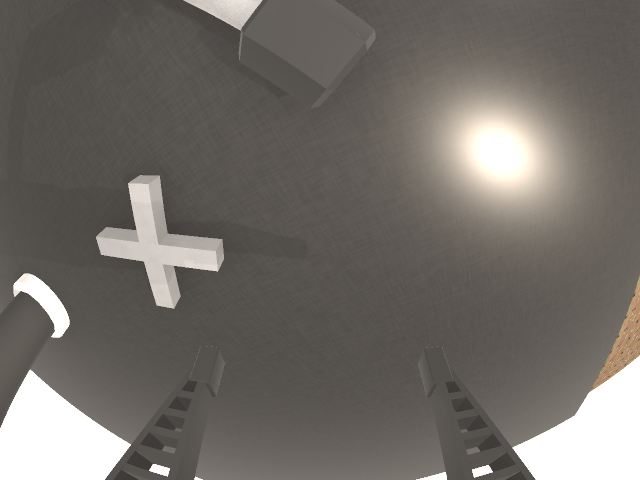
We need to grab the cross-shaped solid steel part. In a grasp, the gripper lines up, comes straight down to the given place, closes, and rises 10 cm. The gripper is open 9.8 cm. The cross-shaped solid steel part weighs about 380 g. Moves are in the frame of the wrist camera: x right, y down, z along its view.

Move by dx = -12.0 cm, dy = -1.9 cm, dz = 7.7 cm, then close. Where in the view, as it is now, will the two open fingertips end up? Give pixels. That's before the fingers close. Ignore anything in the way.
[122, 285] and [225, 291]

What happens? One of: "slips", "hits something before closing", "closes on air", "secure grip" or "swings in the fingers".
secure grip

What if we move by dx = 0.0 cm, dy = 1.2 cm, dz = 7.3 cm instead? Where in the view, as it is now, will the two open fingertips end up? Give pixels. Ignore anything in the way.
[254, 333] and [387, 333]

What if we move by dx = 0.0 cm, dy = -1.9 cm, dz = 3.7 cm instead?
[239, 304] and [402, 304]

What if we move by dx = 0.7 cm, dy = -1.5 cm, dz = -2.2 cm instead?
[219, 343] and [453, 341]

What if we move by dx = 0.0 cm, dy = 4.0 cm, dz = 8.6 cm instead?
[259, 361] and [382, 361]

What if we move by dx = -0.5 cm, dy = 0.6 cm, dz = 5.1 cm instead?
[239, 335] and [387, 337]

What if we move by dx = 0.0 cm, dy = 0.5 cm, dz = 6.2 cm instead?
[250, 329] and [391, 329]

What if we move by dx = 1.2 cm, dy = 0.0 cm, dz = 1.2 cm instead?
[251, 349] and [434, 346]
